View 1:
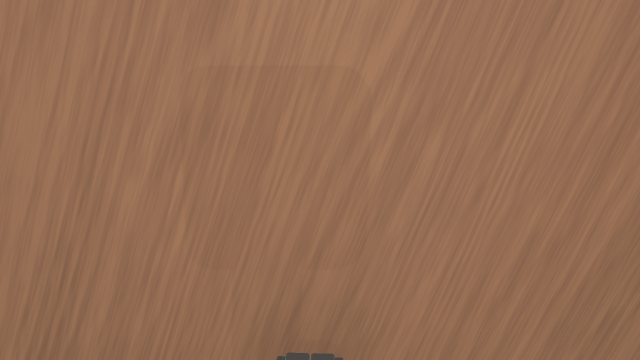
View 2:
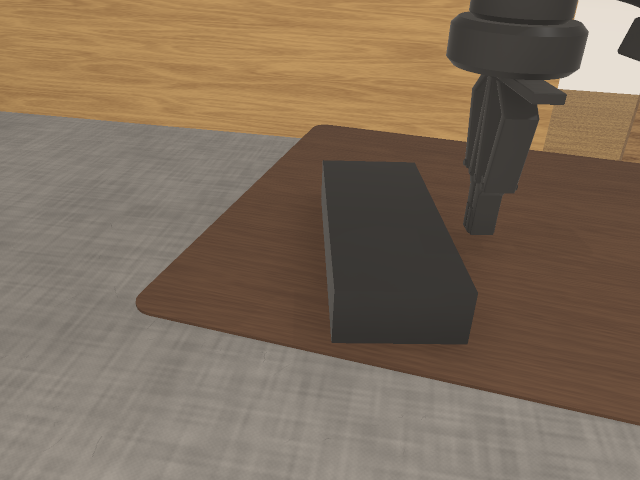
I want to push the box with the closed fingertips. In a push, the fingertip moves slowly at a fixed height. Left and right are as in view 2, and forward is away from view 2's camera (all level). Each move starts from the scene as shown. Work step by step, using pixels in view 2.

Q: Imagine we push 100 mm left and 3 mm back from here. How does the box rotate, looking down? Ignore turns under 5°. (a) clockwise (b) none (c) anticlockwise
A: Center of mass: (381, 234)
Path: (478, 229) to (337, 226)
Looking along the push, its line passes 20 mm right of the center of mass.
Pushing on the right turns it counterclockwise.
Answer: c

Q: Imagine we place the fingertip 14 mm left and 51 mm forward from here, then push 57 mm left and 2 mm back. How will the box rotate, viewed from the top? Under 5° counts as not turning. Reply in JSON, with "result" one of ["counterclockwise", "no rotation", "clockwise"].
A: Center of mass: (381, 234)
Path: (444, 198) to (372, 197)
Looking along the push, its line passes 71 mm right of the center of mass.
Pushing on the right turns it counterclockwise.
Answer: {"result": "counterclockwise"}

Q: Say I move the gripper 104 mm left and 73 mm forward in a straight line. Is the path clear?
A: Path of the gripper's tip: (478, 229) to (330, 183)
Height above the table: 12 mm to 12 mm
After 33 mm, a finger hits the box at (425, 190).
Answer: No

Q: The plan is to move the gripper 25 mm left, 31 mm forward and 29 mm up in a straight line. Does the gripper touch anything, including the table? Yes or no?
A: Path of the gripper's tip: (478, 229) to (440, 172)
Height above the table: 12 mm to 42 mm
Nothing is in the way.
Answer: No

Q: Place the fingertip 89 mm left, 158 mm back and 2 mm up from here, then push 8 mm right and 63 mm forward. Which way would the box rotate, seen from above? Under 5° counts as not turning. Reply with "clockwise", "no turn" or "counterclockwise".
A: Center of mass: (381, 234)
Path: (370, 379) to (376, 299)
The line of the push goes through the center of mass.
That leaves almost no lever to turn it.
Answer: no turn

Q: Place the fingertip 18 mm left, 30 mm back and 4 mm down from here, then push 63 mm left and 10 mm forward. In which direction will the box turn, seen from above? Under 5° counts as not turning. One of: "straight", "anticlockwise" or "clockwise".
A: Center of mass: (381, 234)
Path: (461, 254) to (365, 244)
The line of the push goes through the center of mass.
That leaves almost no lever to turn it.
Answer: straight
